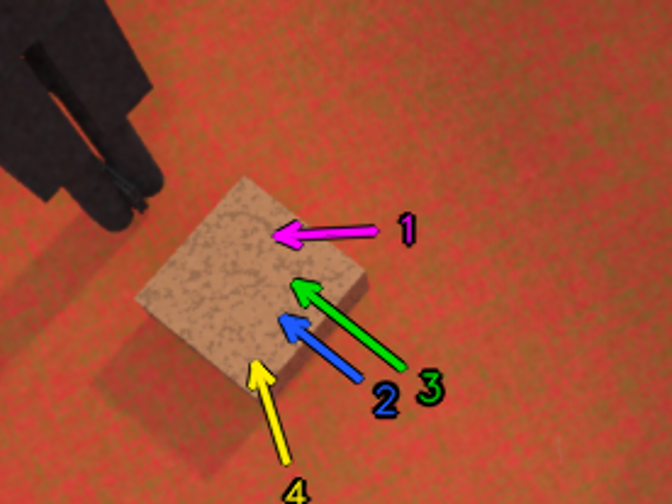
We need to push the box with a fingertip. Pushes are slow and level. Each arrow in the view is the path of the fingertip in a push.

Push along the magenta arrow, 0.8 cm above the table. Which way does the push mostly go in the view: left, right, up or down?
left

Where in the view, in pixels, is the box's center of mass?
(254, 293)

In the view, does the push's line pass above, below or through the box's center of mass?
Above it

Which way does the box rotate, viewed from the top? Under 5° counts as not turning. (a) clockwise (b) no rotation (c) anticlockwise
c
